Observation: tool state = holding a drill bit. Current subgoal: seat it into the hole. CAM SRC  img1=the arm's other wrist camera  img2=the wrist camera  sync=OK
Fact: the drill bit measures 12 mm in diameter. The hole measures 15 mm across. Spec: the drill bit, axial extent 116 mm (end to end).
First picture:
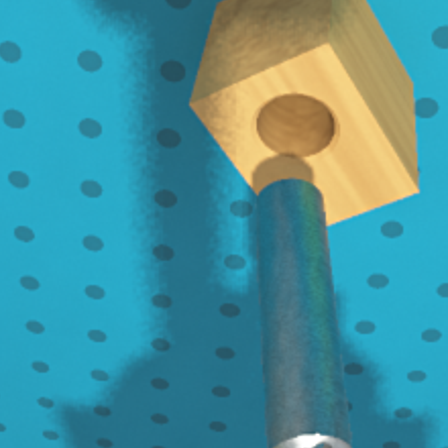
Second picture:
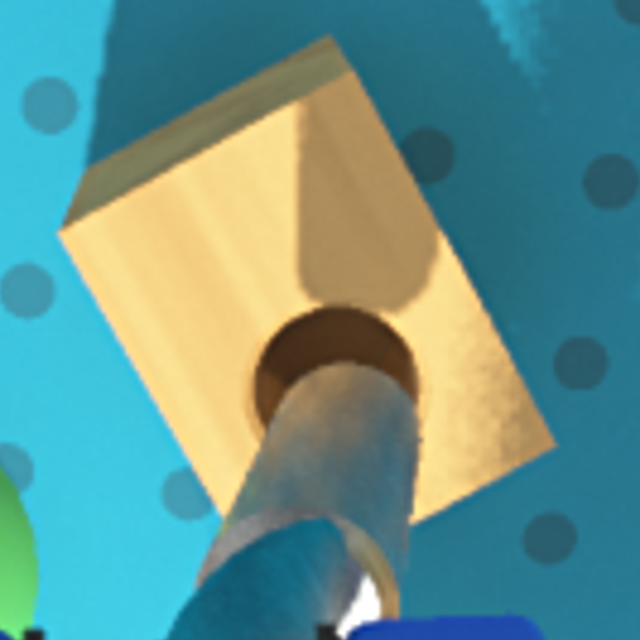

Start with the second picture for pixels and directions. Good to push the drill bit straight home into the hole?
No. Tilt the drill bit's rear end 7 deg right and 4 deg down in the image, pivoting on its leading end. Then guide it straight in.
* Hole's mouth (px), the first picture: [295, 129]
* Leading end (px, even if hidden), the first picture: [289, 198]
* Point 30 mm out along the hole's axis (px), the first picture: [283, 240]
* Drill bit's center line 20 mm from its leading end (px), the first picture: [296, 287]
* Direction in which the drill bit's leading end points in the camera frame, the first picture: [-0.12, -0.75, 0.65]
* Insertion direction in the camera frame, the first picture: [-0.01, -0.71, 0.71]
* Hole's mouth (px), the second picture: [337, 390]
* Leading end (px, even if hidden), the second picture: [348, 434]
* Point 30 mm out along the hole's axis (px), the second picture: [358, 485]
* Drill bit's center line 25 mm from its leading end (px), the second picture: [326, 505]
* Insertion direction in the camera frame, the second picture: [-0.02, -0.21, 0.98]
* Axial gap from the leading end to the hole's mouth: 19 mm
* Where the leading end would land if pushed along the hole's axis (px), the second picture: [335, 380]
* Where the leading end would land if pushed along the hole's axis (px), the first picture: [296, 133]
